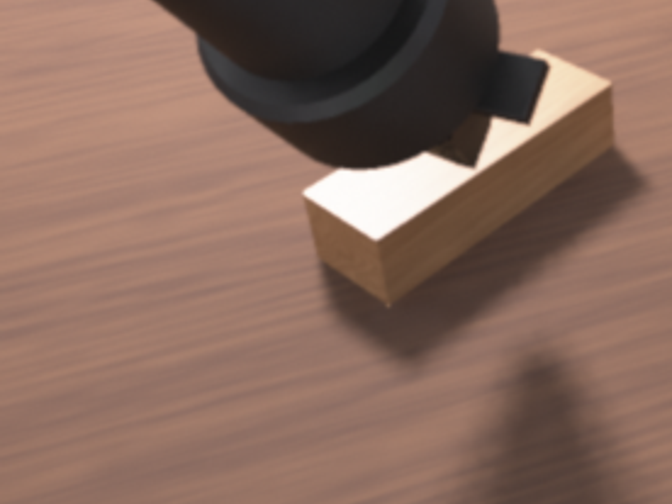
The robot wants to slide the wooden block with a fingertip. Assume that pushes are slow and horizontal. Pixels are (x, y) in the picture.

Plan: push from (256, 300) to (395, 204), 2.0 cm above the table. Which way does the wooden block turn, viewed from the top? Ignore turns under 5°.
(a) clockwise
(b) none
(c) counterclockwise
b
